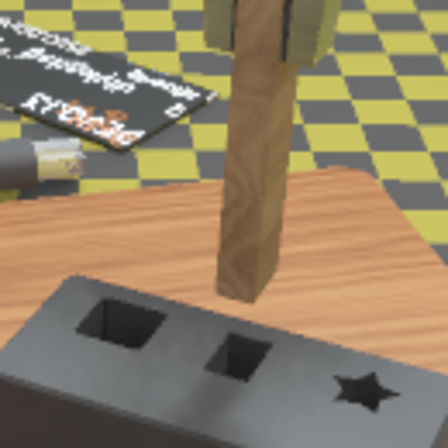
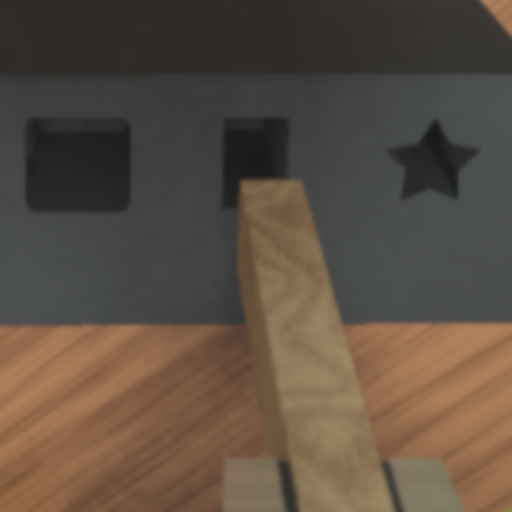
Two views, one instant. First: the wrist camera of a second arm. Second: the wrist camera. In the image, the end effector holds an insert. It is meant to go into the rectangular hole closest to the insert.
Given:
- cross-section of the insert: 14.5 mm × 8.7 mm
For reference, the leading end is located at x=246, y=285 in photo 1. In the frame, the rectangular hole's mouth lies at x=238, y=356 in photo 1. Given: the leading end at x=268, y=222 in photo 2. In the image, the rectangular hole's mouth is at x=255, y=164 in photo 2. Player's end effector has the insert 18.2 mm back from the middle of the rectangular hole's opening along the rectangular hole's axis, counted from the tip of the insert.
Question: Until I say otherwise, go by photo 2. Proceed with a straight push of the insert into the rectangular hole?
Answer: Yes. It's lined up and straight, so slide it straight in.
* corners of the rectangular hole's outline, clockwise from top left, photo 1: x=230, y=331, x=272, y=343, x=247, y=381, x=203, y=369
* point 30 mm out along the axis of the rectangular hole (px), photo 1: x=251, y=238
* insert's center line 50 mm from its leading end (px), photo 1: x=266, y=66
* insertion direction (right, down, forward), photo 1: [0.00, 0.79, 0.61]
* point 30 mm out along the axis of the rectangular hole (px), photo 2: x=279, y=270
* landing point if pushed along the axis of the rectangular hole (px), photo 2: x=254, y=162
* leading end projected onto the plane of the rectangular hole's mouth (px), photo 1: x=238, y=355
